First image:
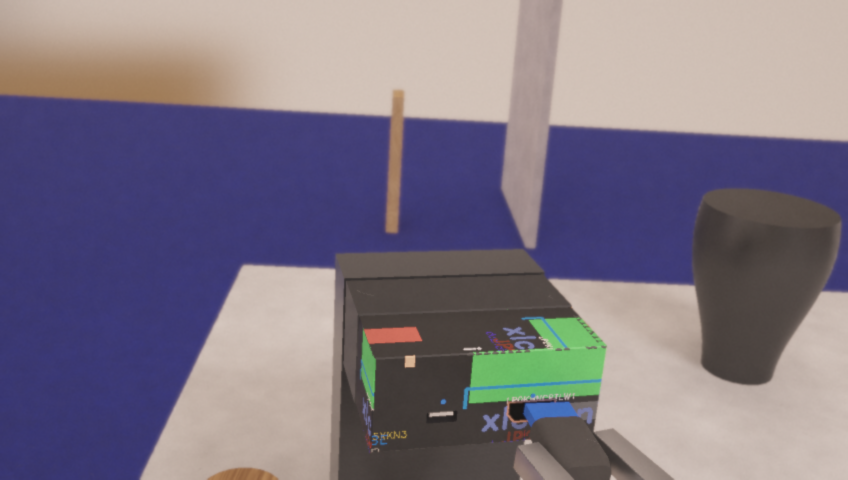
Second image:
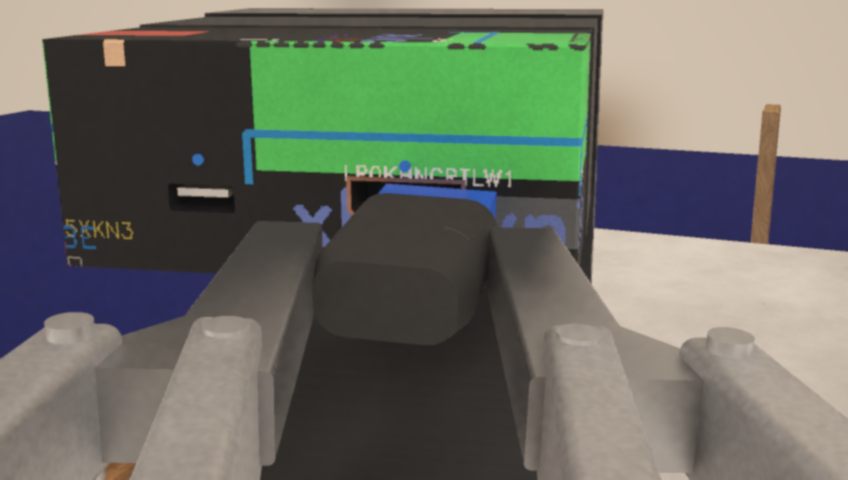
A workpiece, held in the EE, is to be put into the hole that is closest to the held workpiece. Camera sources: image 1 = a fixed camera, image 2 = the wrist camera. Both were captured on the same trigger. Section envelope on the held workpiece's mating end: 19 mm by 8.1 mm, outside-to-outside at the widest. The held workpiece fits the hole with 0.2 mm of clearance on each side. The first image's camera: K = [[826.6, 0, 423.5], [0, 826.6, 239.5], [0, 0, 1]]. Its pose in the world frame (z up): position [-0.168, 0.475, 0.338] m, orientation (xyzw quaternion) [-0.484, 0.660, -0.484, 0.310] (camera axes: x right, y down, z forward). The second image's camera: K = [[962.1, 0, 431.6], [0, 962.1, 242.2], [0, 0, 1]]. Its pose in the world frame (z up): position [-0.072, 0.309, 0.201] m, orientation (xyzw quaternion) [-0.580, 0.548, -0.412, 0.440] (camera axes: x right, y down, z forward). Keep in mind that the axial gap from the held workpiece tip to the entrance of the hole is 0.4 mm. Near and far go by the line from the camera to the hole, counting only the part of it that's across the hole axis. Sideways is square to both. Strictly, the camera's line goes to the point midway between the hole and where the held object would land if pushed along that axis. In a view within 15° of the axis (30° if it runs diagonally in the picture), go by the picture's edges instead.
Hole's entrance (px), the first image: (531, 410)
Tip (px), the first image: (545, 410)
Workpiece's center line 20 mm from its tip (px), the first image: (563, 440)
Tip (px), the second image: (440, 210)
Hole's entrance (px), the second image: (405, 206)
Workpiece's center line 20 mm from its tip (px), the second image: (417, 247)
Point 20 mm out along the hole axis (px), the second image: (378, 236)
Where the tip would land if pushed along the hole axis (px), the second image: (441, 209)
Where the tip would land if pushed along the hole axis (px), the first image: (545, 410)

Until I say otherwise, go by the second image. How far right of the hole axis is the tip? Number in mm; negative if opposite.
6

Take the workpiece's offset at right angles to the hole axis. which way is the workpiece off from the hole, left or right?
right

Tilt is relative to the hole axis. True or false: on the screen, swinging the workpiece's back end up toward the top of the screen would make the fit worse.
False

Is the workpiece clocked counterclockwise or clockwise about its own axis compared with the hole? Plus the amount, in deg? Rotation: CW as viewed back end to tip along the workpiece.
2° clockwise

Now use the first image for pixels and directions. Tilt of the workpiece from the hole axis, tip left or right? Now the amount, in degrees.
2° right

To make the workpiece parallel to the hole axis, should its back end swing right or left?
Right

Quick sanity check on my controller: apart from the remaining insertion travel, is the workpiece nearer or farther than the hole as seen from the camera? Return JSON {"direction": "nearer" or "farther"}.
{"direction": "farther"}

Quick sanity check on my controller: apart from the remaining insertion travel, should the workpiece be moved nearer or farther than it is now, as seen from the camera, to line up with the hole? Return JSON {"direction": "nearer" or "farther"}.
{"direction": "nearer"}

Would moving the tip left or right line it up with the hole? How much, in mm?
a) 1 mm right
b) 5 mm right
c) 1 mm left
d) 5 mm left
d

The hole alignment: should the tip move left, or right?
Left
